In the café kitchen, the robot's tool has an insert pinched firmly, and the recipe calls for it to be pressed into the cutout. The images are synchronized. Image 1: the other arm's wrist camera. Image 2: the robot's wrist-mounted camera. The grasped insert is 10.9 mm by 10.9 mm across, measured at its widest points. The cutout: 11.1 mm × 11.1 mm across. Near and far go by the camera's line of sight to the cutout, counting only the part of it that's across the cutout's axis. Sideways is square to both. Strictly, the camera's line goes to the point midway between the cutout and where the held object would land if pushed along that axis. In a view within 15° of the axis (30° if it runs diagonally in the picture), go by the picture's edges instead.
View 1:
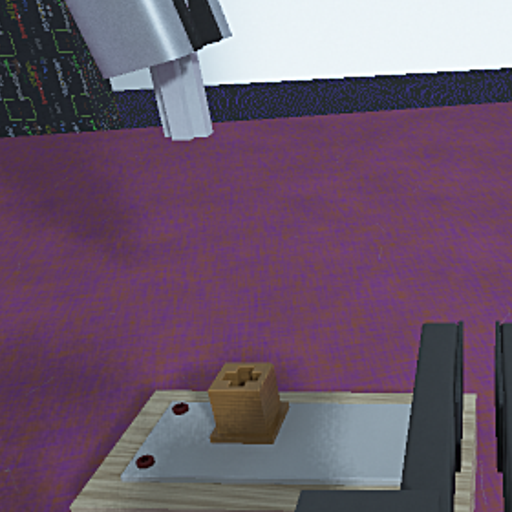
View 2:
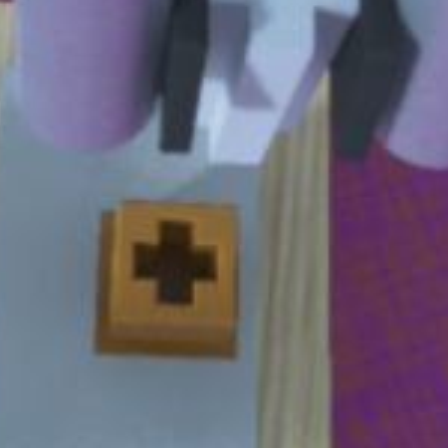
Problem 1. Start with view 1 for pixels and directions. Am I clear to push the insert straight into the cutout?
Yes. It's lined up and straight, so guide it straight in.
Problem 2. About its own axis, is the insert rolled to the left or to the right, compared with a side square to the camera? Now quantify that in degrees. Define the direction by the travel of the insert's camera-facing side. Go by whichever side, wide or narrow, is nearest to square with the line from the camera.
24° left
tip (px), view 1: [189, 134]
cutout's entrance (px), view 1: [241, 375]
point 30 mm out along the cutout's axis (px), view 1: [222, 289]
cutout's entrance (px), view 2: [176, 261]
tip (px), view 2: [235, 104]
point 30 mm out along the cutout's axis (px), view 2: [195, 211]
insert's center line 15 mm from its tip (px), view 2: [253, 54]
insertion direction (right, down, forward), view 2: [-0.06, 0.35, 0.94]
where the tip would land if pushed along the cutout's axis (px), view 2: [175, 261]
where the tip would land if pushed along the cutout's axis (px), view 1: [241, 376]
